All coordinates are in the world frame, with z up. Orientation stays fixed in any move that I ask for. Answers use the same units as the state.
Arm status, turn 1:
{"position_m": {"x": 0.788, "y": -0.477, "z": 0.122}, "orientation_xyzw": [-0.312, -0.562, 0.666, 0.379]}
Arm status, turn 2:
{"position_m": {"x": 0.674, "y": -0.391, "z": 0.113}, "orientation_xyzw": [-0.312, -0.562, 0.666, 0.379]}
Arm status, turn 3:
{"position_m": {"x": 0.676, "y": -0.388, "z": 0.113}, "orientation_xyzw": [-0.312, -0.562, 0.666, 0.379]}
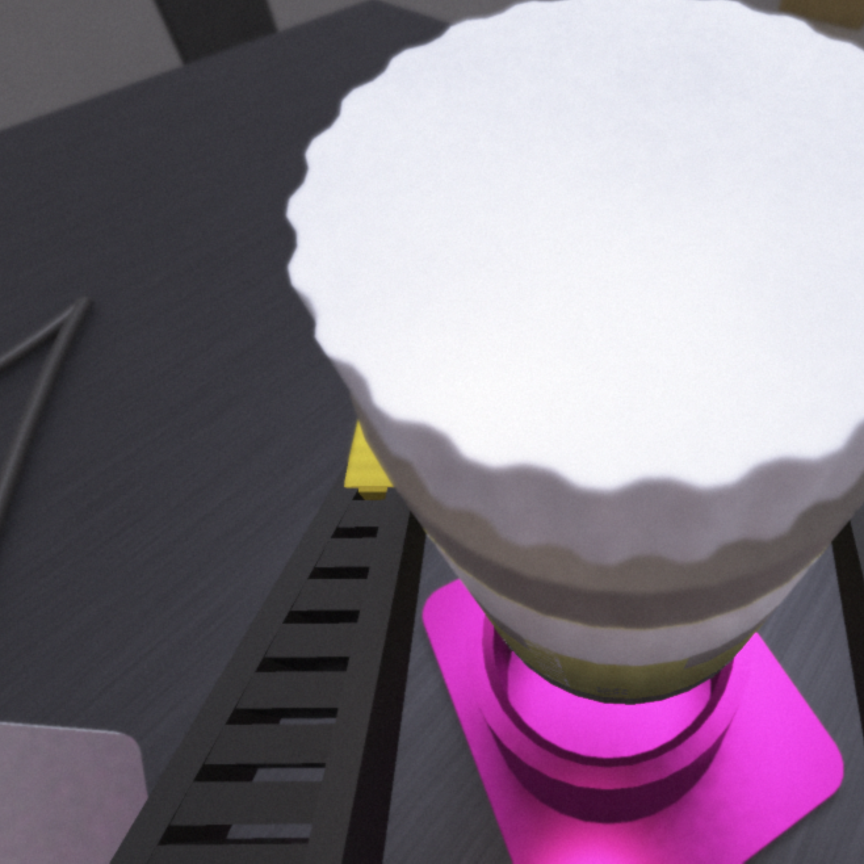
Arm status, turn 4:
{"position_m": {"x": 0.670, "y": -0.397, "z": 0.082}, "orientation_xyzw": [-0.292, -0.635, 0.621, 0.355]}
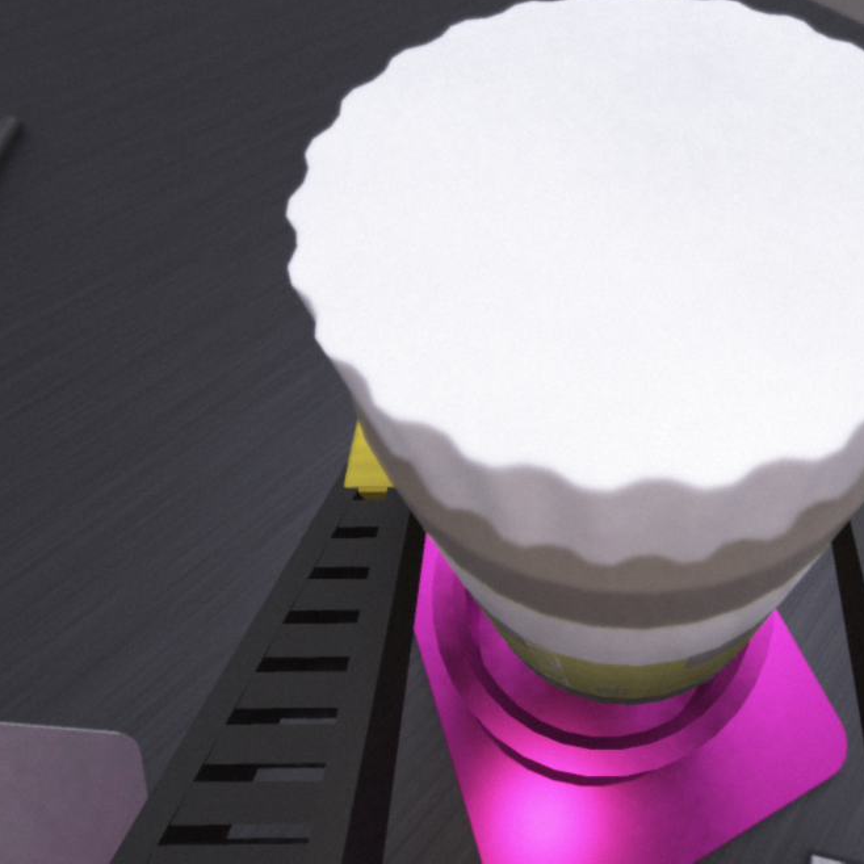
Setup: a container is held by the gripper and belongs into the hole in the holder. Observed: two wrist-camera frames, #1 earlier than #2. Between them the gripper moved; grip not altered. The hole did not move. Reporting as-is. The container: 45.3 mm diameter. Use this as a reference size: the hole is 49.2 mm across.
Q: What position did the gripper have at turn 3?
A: {"x": 0.676, "y": -0.388, "z": 0.113}

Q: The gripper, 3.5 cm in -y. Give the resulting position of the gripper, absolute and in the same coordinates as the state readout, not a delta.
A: {"x": 0.670, "y": -0.432, "z": 0.082}
